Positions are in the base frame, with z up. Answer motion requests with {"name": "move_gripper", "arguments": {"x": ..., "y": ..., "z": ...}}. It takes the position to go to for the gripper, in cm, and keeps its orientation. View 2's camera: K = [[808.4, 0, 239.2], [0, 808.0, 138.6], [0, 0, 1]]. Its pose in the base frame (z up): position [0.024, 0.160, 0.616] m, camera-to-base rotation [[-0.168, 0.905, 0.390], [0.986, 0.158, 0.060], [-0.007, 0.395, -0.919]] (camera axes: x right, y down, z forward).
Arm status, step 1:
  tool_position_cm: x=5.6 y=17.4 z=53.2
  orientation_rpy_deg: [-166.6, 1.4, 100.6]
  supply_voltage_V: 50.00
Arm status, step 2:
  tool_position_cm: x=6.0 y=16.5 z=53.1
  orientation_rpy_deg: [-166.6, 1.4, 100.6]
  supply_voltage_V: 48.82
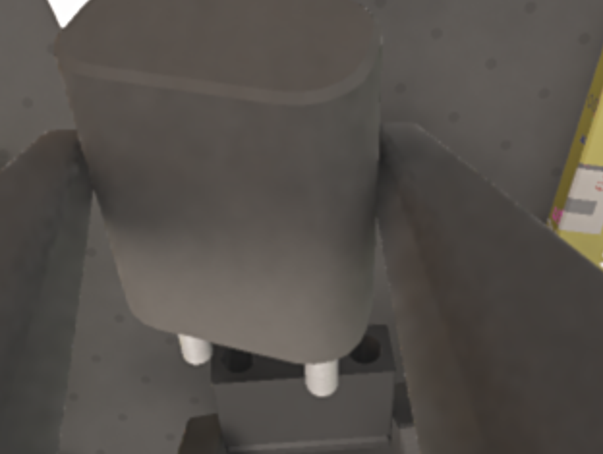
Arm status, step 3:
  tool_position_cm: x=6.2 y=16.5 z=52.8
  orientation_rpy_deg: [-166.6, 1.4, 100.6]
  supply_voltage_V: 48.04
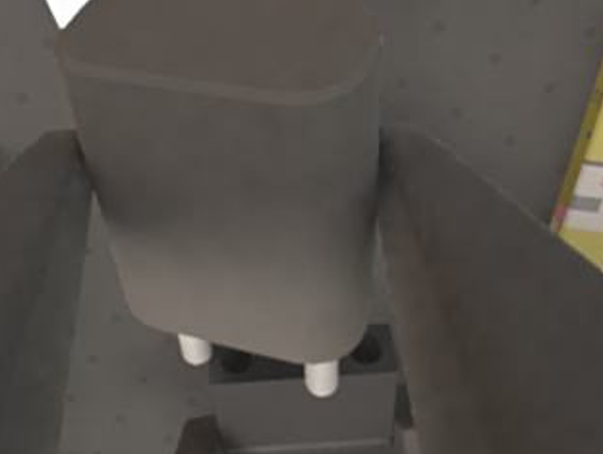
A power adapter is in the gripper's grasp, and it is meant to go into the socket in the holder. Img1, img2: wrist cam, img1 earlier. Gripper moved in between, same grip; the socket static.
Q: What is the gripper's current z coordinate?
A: 52.8
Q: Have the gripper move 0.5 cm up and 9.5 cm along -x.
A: {"name": "move_gripper", "arguments": {"x": -3.3, "y": 16.5, "z": 53.3}}
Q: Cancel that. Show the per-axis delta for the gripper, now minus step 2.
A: x=0.2 y=0.0 z=-0.3
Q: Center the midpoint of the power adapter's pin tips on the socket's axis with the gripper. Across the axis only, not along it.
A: {"name": "move_gripper", "arguments": {"x": 6.0, "y": 17.1, "z": 52.6}}
